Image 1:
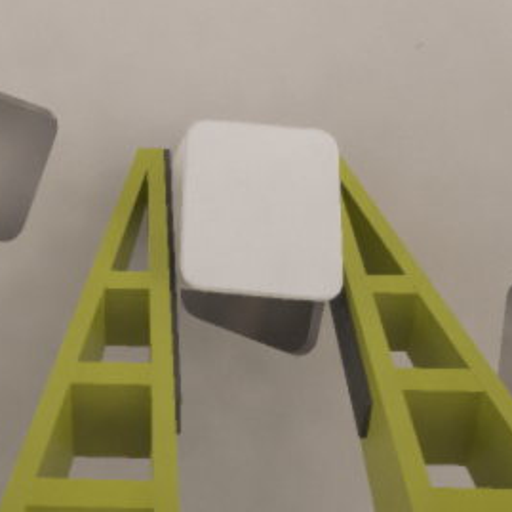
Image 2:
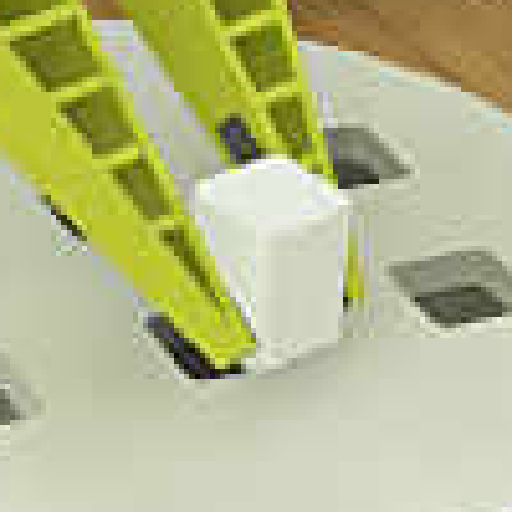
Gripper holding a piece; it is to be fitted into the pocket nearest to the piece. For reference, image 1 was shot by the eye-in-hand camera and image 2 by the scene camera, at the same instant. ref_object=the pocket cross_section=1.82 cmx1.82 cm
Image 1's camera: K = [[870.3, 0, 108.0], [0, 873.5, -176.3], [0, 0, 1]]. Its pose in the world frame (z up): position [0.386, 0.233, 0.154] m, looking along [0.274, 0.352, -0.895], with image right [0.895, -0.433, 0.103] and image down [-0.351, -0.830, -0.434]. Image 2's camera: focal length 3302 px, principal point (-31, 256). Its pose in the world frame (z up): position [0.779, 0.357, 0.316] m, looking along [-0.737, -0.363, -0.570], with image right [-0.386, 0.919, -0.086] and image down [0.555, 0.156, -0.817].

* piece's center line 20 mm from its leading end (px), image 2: (271, 213)
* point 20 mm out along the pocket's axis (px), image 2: (230, 222)
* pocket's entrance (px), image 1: (260, 260)

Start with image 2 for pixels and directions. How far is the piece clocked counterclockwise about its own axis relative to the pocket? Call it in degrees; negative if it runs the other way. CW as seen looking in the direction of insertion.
14
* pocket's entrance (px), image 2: (221, 338)
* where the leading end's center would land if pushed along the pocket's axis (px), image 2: (260, 344)
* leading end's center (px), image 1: (234, 220)

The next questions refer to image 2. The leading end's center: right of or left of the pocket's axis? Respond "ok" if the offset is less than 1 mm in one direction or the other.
right

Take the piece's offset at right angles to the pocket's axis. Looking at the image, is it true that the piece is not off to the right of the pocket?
No
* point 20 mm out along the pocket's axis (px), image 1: (286, 255)

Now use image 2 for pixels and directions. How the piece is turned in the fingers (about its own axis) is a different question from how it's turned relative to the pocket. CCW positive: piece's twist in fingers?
-4°
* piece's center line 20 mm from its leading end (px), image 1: (257, 208)
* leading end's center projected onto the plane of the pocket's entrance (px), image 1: (232, 221)
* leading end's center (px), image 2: (262, 330)

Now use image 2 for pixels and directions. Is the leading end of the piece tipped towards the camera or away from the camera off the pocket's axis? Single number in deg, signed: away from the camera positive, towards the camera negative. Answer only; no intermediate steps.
0
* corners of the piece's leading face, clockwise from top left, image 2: (178, 322), (268, 285), (346, 338), (255, 377)
